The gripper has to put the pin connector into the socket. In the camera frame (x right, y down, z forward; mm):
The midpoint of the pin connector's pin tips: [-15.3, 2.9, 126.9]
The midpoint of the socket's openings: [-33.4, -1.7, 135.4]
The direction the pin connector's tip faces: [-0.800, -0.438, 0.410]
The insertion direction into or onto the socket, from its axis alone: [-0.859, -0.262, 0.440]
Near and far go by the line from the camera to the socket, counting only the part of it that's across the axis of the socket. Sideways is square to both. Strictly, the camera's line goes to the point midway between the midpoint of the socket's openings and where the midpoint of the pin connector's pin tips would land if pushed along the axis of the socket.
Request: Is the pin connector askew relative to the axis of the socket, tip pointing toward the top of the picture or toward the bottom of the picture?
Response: up

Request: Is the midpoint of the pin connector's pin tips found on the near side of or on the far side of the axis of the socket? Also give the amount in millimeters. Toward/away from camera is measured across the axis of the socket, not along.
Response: far side, 1 mm

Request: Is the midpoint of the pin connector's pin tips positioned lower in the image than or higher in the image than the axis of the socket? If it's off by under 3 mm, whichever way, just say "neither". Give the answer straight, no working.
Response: neither
